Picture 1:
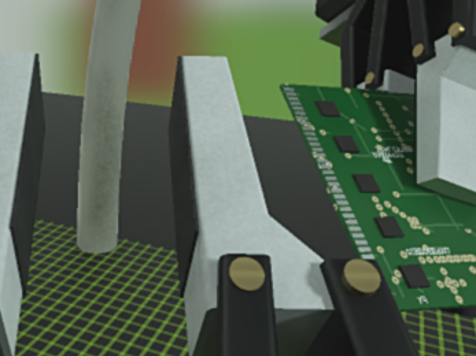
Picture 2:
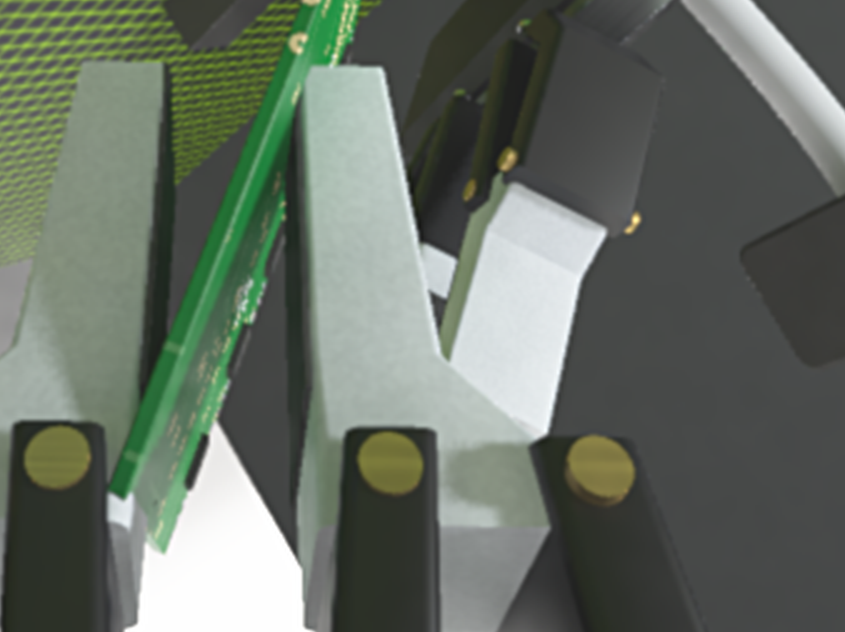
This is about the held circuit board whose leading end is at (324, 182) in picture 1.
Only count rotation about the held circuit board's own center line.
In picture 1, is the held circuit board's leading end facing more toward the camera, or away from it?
Toward
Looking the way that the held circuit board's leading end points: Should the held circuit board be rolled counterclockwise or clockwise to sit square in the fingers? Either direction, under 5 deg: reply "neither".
Counterclockwise
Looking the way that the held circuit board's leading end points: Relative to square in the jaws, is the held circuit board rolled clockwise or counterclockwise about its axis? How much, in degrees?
Clockwise, 19 deg
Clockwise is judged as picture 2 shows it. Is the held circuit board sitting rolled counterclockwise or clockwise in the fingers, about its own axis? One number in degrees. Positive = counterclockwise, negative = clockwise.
-19
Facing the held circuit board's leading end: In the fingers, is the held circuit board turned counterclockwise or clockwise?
Counterclockwise
